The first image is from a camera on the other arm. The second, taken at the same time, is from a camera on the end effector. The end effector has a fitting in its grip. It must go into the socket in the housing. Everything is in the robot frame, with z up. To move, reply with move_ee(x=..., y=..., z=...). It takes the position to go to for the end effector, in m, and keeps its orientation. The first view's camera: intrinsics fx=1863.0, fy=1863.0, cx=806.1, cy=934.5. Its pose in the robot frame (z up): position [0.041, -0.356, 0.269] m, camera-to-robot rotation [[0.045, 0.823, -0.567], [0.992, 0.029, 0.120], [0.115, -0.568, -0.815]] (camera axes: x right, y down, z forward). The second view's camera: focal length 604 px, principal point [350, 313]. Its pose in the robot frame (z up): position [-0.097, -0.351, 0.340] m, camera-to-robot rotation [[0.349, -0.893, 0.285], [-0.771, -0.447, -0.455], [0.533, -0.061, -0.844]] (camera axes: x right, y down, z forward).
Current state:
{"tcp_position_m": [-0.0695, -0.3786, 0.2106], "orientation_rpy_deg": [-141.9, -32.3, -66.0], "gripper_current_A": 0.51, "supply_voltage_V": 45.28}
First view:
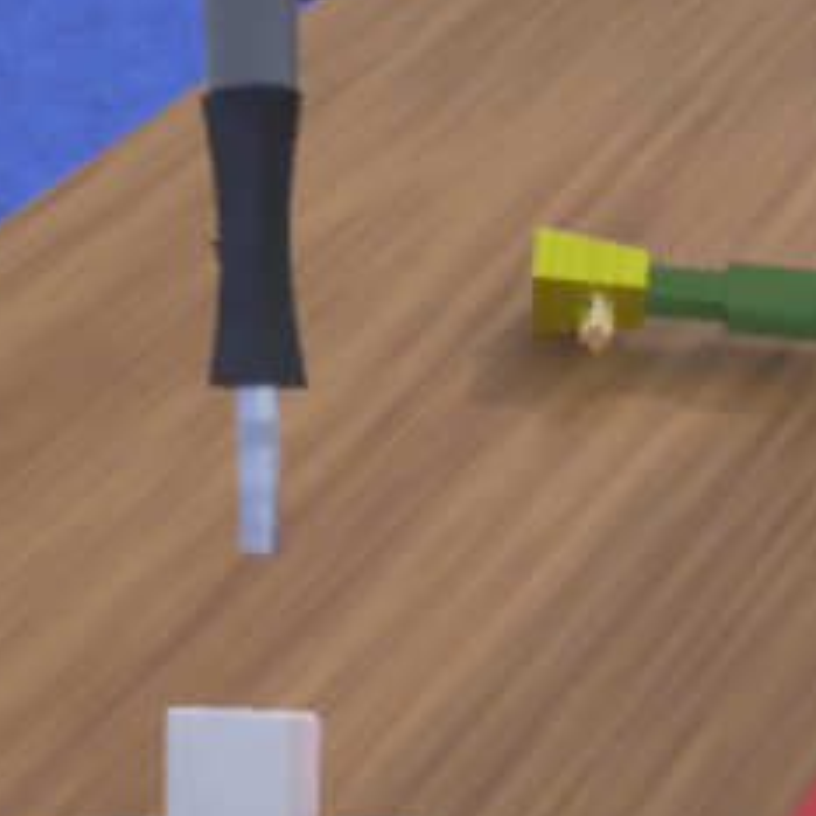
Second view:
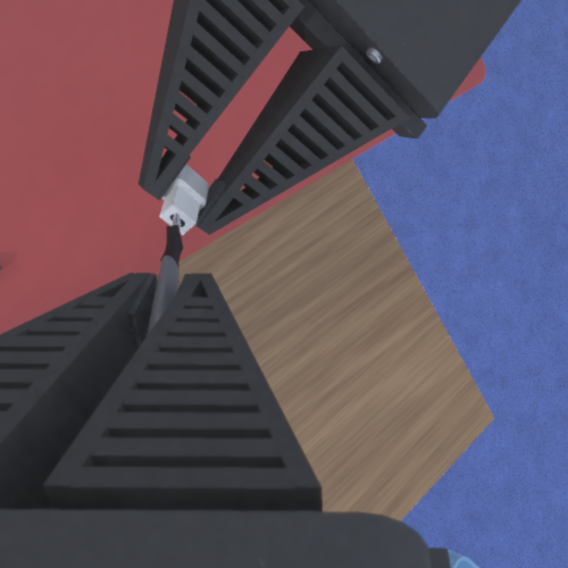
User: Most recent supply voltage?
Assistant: 45.28 V
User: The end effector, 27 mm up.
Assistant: move_ee(x=-0.0695, y=-0.3786, z=0.2376)
